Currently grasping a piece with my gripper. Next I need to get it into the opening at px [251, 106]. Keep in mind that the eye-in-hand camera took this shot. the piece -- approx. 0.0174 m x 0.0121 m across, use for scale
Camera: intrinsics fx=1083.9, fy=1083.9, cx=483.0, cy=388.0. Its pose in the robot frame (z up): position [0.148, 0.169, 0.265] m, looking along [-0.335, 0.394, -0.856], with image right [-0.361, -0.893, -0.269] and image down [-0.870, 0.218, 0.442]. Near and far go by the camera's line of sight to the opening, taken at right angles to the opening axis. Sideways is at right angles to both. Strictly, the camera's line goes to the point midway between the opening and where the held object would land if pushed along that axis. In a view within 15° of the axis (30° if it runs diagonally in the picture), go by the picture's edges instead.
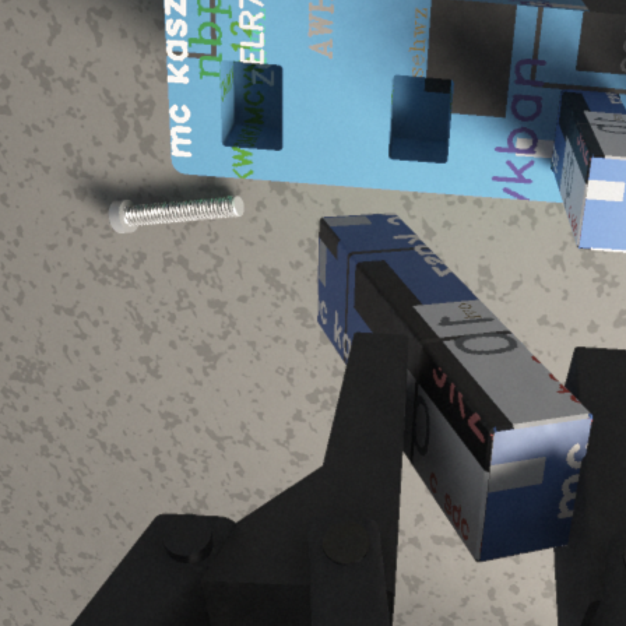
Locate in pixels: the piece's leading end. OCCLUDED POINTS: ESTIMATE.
[356, 268]
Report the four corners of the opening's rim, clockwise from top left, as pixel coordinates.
[219, 59], [283, 65], [282, 151], [221, 146]
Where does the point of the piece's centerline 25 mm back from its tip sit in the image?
[413, 339]
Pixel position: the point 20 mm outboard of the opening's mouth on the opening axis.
[236, 133]
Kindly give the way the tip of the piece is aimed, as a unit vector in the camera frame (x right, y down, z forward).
[-0.40, -0.47, 0.79]
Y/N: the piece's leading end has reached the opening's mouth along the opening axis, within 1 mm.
No
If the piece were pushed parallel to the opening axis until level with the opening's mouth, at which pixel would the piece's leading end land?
[377, 134]
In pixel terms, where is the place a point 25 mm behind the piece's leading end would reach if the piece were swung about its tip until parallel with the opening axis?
[344, 341]
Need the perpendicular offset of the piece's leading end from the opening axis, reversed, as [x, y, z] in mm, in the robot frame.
[14.8, 20.3, 8.1]
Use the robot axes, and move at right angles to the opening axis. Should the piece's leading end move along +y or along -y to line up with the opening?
+y
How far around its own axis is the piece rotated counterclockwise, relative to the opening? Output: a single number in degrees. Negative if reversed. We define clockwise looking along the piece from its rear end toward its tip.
0
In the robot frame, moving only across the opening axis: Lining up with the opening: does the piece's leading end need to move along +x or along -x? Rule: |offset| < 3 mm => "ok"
+x
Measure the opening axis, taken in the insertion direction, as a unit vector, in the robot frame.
[0.14, 0.28, -0.95]
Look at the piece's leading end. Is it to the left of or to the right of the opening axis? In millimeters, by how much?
Right, 26.0 mm
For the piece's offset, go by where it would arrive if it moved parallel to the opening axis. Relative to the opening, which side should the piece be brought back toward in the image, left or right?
Left
